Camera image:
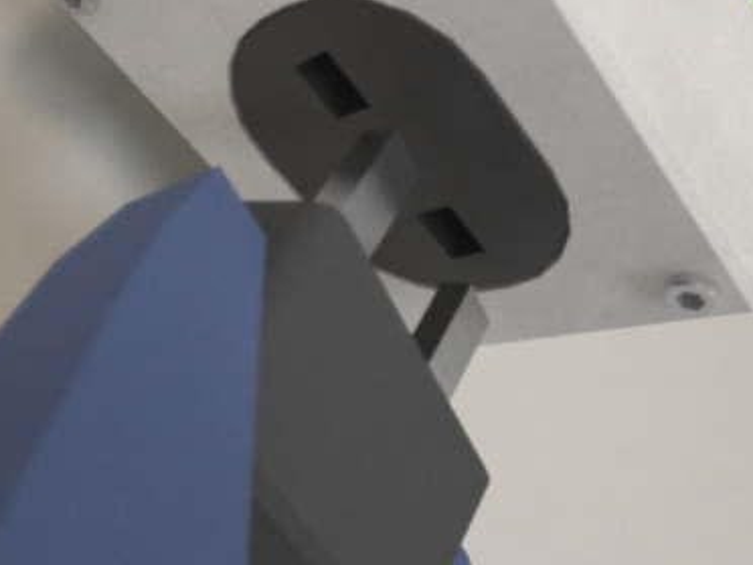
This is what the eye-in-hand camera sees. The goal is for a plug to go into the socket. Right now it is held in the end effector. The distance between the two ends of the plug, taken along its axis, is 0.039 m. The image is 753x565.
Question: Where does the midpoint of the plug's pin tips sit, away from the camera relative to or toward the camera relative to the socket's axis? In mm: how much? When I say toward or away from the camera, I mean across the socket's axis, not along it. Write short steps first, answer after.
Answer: Leading end at [433, 229], socket at [393, 163]
Gap along the axis ≈ 3.7 mm
Pushed straight in, it lands at [445, 205]
Its miss has a component of 12.6 px away from the camera
Scale that way ≈ 5.96 px/mm
Offset = 12.6 / 5.96 = 2.1 mm
Answer: away, 2.1 mm
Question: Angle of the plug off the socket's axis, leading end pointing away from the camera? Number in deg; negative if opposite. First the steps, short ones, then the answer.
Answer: If it were straight, the plug would be seen about 52° from end-on
It's seen about 53° from end-on
Its tail end leans 53 - 52 = 1° away from the camera, so its leading end points toward the camera
Answer: -1
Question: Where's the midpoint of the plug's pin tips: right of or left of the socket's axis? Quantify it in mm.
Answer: right, 7.2 mm
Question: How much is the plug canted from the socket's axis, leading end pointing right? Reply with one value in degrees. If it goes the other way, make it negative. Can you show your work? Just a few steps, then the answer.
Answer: Leading end at [433, 229]
30 mm back along its center line: [298, 457]
If it were straight, that would be at [312, 462]
The difference has a component of 15.0 px left
At about 11.06 px/mm, that's 15.0 / 11.06 = 1.4 mm
Its tail end leans asin(1.4 / 30) = 3° that way, so its leading end points right
Answer: 3
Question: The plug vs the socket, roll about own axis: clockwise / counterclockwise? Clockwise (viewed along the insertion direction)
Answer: clockwise
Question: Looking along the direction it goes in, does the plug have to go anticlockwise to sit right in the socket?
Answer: Yes
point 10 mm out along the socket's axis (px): [356, 227]
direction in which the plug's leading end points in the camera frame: [0.46, -0.71, 0.53]
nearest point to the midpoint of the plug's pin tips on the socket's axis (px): [380, 186]
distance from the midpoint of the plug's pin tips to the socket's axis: 7.5 mm
